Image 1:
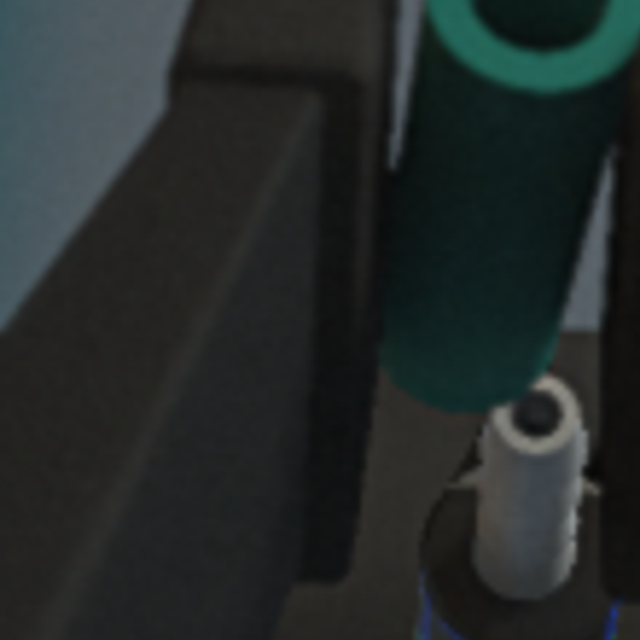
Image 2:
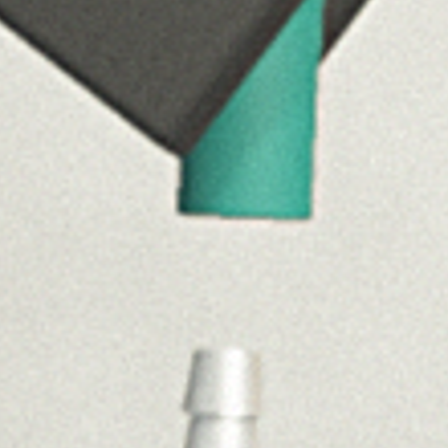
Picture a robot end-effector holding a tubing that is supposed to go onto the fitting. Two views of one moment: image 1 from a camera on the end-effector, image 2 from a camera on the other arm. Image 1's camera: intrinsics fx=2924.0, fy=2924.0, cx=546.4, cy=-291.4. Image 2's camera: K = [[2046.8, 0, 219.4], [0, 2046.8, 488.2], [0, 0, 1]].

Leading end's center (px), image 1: [462, 328]
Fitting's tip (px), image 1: [536, 413]
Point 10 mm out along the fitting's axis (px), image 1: [543, 333]
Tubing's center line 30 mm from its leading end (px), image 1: [527, 41]
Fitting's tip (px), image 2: [226, 349]
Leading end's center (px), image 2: [244, 218]
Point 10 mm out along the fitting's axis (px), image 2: [234, 214]
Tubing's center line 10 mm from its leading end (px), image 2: [249, 85]
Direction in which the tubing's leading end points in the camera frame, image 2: [-0.04, 0.99, 0.15]
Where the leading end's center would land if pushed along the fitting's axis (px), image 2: [236, 350]
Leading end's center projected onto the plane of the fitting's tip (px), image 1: [459, 408]
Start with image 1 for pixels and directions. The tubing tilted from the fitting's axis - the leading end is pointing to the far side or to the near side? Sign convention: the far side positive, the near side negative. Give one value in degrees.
0
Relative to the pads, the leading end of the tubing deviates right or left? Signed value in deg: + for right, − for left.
-5
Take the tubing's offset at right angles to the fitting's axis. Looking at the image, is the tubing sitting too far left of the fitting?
Yes
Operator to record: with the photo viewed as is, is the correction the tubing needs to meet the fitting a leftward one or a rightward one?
Rightward
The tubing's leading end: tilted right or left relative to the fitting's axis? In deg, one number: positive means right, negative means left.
-5
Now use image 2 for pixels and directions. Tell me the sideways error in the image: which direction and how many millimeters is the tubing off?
Right, 0.7 mm
